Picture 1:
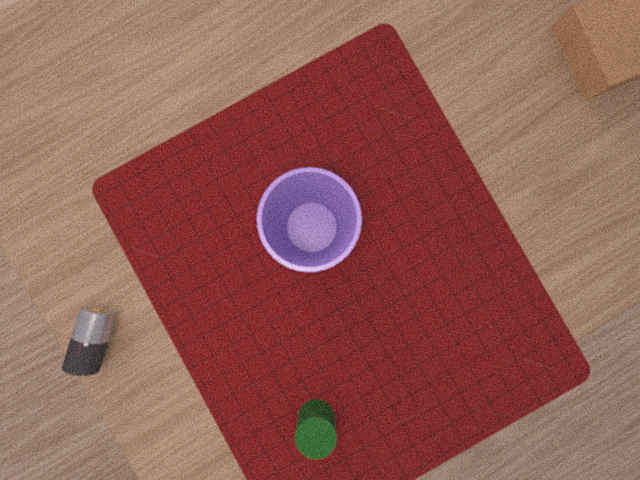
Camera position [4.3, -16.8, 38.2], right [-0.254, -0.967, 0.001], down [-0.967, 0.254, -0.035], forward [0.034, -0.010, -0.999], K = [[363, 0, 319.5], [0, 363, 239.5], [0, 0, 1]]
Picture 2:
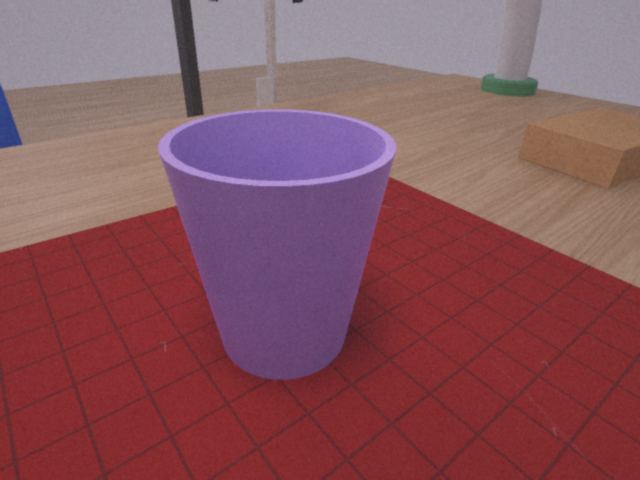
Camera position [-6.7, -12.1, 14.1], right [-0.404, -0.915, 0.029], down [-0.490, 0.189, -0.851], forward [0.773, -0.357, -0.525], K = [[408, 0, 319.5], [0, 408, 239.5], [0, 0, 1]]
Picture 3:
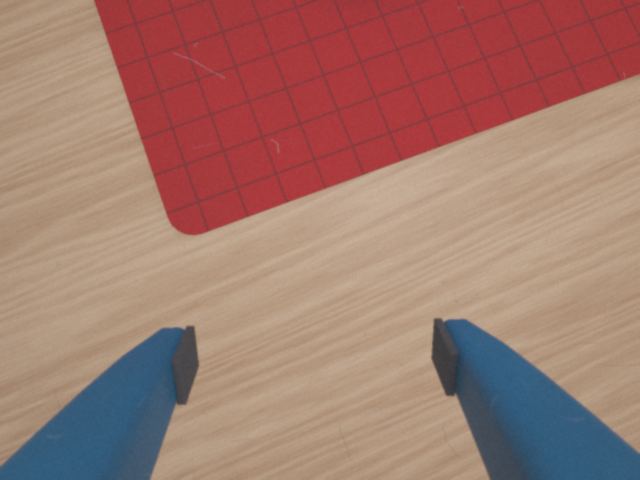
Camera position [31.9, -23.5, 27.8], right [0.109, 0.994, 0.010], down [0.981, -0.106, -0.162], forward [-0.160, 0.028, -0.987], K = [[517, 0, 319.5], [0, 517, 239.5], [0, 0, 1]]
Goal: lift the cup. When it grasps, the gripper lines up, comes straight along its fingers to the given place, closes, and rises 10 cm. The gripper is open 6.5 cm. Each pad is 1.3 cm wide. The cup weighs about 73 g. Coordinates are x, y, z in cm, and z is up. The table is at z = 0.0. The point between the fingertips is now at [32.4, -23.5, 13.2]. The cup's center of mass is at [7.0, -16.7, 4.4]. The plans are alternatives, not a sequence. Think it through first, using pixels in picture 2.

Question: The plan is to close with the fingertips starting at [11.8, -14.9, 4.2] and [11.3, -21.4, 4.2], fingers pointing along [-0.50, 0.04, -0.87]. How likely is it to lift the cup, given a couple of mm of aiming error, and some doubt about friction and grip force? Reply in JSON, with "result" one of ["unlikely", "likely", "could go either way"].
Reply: Open fingertips: [216, 217] and [337, 201]
Their height above the table: 4.2 cm
Way in: clear.
Between the pads: nothing. They close 0.6 cm to the side of it.
Answer: {"result": "unlikely"}

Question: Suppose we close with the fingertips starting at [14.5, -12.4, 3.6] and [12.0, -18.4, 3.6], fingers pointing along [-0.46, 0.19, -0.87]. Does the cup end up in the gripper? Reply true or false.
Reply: Open fingertips: [160, 212] and [281, 213]
Their height above the table: 3.6 cm
Way in: clear.
Between the pads: nothing. They close 1.5 cm to the side of it.
Answer: false
